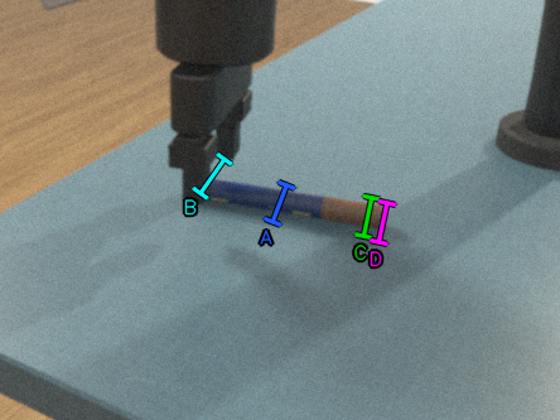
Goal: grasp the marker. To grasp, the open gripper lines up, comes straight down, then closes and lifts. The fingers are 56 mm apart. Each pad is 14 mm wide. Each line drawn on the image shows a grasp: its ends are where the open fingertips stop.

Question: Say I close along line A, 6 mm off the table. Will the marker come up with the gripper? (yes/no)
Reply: yes
